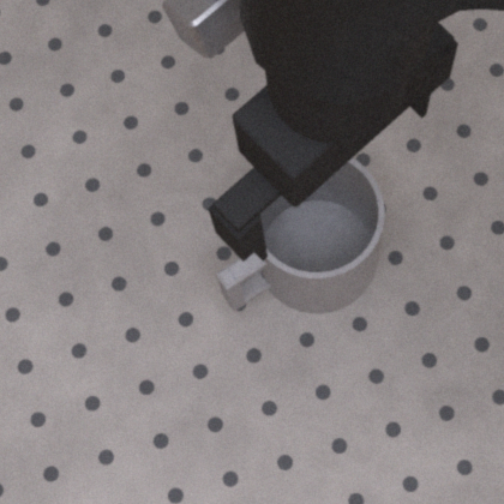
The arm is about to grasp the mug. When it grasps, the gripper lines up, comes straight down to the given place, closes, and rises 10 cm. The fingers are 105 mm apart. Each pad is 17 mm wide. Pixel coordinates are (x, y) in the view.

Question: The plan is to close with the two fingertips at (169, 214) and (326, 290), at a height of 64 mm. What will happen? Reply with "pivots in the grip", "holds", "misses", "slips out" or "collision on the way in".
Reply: collision on the way in
